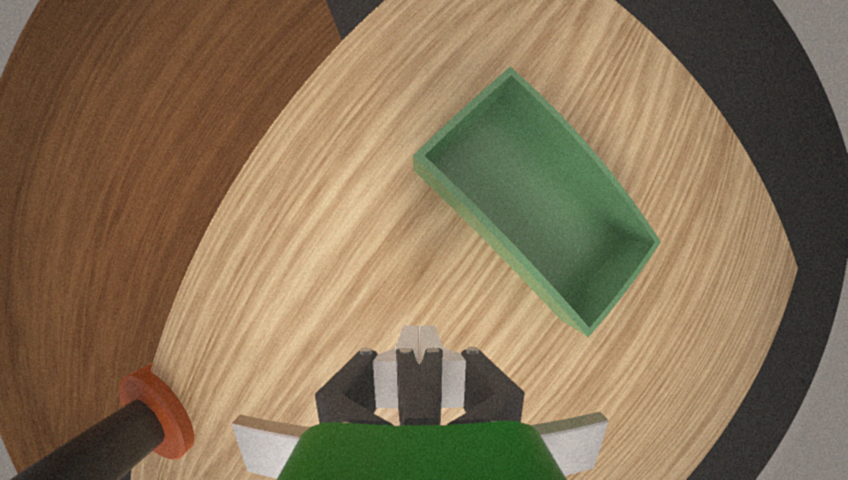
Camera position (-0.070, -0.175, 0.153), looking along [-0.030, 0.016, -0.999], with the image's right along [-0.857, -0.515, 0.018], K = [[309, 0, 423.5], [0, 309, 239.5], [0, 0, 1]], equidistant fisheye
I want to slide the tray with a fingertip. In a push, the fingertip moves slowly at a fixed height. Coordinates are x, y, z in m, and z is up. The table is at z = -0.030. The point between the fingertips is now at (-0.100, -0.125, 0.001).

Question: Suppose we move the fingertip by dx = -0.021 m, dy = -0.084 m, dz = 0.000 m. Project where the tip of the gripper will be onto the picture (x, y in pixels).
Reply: (537, 225)

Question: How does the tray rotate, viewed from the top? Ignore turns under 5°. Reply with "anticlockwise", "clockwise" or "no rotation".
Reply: no rotation

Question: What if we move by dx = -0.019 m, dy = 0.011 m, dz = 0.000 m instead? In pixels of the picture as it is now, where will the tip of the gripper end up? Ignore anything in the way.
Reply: (438, 376)

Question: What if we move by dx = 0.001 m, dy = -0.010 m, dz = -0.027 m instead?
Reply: (426, 314)

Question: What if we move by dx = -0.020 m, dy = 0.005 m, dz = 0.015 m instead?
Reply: (449, 382)

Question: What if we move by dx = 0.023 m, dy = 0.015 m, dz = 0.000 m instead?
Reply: (367, 346)
